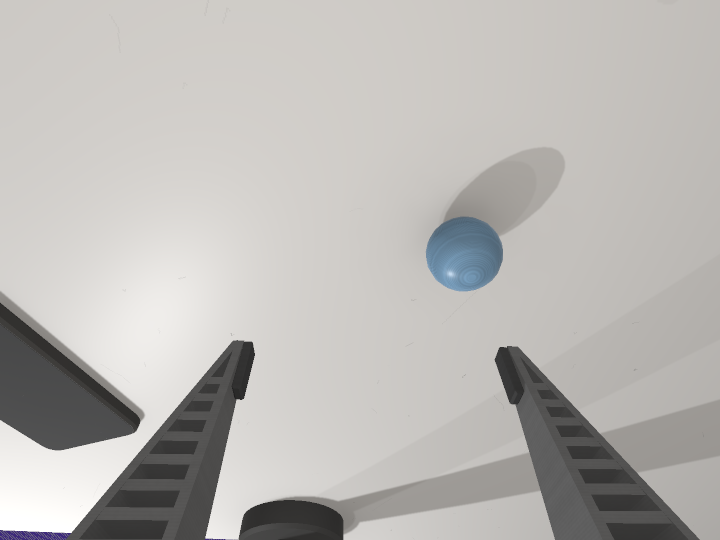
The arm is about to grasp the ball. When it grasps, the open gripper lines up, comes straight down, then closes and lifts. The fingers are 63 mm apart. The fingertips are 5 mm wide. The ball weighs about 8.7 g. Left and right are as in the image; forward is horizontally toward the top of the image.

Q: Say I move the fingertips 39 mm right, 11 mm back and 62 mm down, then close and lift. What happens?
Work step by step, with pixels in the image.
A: Open fingertips: [387, 246] and [543, 251]
Their height above the table: 17 mm
Way in: clear.
The fingers overlap it by 14 mm from their tips.
Width at the pads: 29 mm
Once gripped, the pads press on it about 10° from head-on.
Weight: about 8.7 g
Center of mass: [463, 254], 4 mm horizontally from the middle of where it's gripped
The pads can hold that.
Answer: It's held firmly, and lifts cleanly.

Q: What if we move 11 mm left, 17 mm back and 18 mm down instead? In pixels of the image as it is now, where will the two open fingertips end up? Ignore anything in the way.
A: [240, 341] and [436, 345]

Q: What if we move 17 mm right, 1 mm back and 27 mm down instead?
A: [325, 284] and [524, 289]
